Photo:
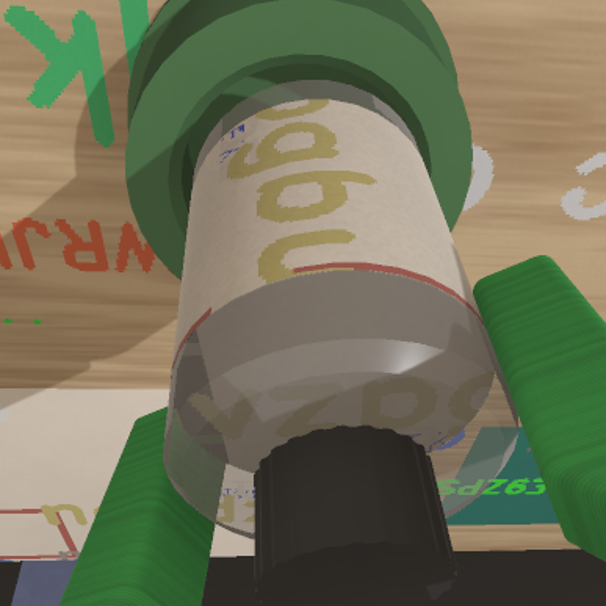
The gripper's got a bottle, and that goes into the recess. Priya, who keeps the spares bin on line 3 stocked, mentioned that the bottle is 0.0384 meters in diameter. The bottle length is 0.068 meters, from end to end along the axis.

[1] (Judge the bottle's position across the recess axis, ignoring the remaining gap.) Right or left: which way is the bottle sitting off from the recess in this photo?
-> right

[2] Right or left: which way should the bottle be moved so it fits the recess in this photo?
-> left

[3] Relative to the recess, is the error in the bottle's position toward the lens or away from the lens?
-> Toward the lens

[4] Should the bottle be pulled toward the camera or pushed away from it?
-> pushed

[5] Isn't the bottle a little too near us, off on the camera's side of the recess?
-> Yes
